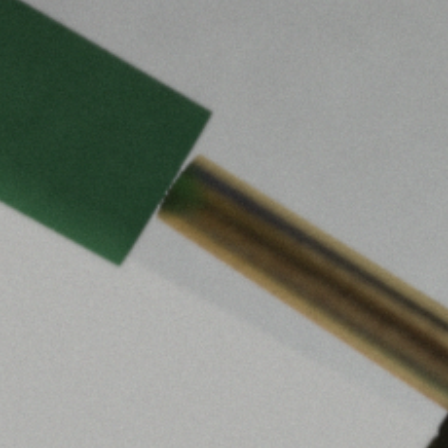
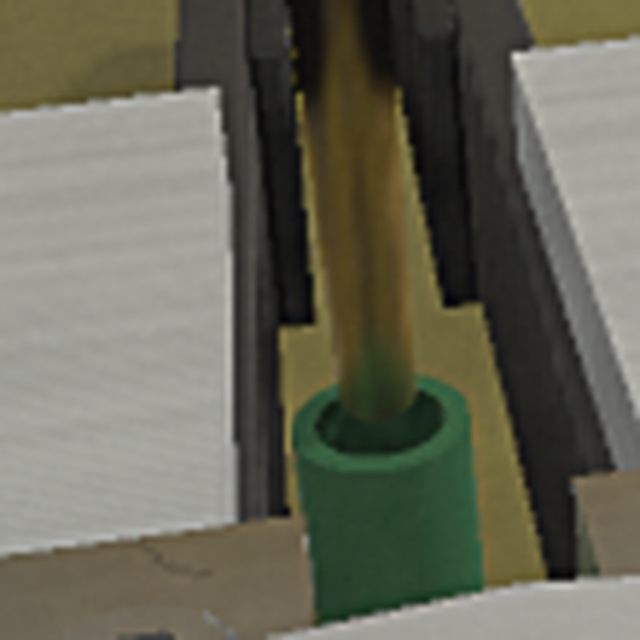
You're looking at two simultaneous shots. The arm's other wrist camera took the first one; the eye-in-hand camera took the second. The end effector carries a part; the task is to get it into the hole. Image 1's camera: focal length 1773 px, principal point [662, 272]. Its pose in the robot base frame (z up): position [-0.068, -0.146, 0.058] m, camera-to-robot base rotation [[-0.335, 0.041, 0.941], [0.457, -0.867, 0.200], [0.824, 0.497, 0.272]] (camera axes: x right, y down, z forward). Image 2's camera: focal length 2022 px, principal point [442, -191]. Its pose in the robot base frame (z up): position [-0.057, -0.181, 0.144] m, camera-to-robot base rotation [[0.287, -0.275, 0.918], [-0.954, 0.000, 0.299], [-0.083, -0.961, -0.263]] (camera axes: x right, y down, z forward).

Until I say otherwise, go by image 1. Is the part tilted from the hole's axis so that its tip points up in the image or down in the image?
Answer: Up
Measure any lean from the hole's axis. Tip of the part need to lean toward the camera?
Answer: Yes
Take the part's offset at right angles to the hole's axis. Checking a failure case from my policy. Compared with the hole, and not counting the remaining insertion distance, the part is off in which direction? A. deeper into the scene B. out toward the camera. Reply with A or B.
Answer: A
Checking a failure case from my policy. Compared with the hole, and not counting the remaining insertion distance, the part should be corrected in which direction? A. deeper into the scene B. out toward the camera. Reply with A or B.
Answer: B
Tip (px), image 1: [179, 186]
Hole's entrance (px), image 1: [166, 189]
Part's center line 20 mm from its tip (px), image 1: [403, 330]
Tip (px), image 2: [377, 392]
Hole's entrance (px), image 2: [380, 420]
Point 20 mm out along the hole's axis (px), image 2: [354, 173]
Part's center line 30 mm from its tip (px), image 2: [344, 61]
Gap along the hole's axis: 0.7 mm
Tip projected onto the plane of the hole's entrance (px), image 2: [378, 401]
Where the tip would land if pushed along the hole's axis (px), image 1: [170, 181]
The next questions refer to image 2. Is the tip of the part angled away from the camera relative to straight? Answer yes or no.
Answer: yes
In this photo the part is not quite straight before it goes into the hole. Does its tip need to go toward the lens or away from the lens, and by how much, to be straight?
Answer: Toward the lens, 12°
